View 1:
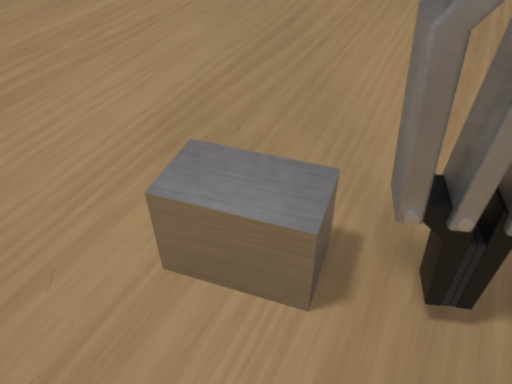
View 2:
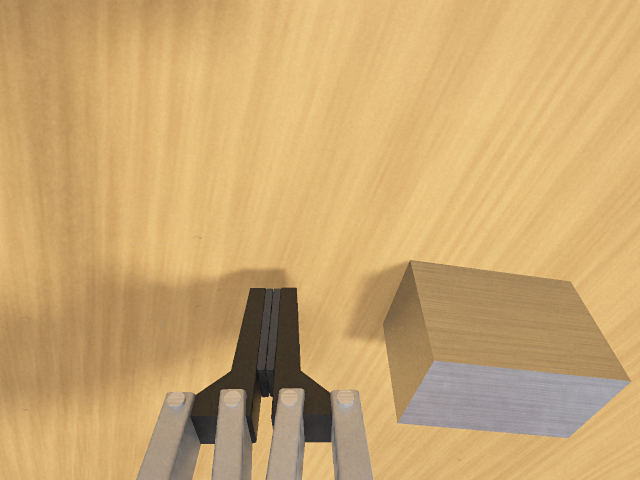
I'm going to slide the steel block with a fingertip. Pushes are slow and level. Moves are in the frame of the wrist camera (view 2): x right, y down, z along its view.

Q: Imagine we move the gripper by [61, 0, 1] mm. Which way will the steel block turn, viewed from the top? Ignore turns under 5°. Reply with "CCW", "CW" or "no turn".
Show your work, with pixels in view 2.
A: The push goes from [274, 303] to [443, 302].
In view 2, it goes mostly right.
The center of mass is at [488, 348]. Projected to the push's height, it's at [481, 327].
The push's line passes above the center of mass.
Pushing right, above the center of mass, turns it clockwise.
Answer: CW
